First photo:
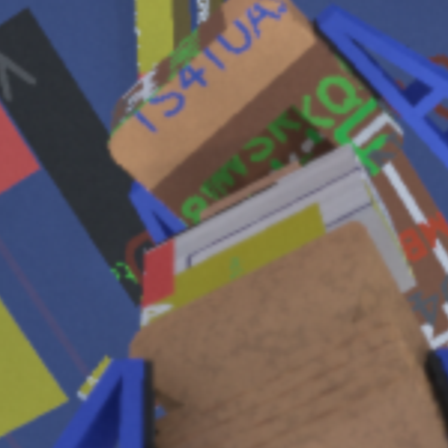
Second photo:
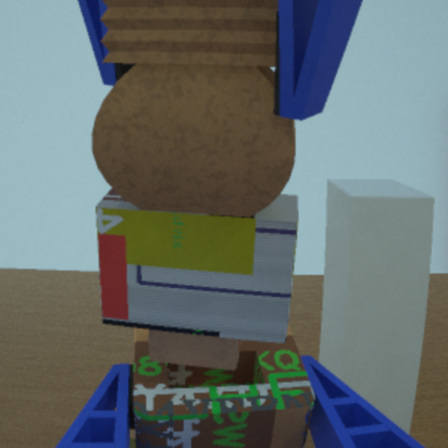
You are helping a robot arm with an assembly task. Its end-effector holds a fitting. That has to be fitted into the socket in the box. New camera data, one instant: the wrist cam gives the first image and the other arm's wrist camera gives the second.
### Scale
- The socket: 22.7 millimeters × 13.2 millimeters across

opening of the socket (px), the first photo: (270,168)
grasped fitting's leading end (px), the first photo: (262,207)
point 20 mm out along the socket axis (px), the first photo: (282,215)
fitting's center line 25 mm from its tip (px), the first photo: (272,270)
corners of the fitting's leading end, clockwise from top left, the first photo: (203,209), (295,161), (321,204), (229,252)
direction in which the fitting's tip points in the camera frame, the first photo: [0.01, -0.29, 0.96]
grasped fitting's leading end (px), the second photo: (196,353)
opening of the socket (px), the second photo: (214,369)
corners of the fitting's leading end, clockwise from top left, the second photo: (160,337), (238,345), (234,370), (151,360)
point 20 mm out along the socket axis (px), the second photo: (218,299)
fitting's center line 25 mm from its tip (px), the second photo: (198,256)
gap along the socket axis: 6.7 mm
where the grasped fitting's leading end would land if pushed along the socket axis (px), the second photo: (195,375)
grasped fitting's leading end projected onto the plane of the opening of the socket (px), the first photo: (259,191)
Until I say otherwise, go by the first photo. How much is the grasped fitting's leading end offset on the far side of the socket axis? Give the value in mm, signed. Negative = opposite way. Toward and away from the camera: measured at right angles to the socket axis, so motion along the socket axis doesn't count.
4.2
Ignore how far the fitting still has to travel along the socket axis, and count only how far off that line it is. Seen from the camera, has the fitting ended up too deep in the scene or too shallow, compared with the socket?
Too deep
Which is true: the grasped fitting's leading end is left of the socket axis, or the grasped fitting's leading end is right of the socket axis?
left
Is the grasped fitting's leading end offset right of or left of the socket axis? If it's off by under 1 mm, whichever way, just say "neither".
left
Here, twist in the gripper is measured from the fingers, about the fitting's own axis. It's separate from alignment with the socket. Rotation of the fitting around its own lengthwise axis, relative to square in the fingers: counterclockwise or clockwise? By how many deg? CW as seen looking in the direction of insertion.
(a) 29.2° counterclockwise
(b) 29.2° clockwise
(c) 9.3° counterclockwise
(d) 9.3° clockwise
a
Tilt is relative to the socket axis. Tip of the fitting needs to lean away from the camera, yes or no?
No
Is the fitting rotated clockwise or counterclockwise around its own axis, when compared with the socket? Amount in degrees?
14.2° clockwise
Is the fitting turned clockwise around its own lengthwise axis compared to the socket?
yes
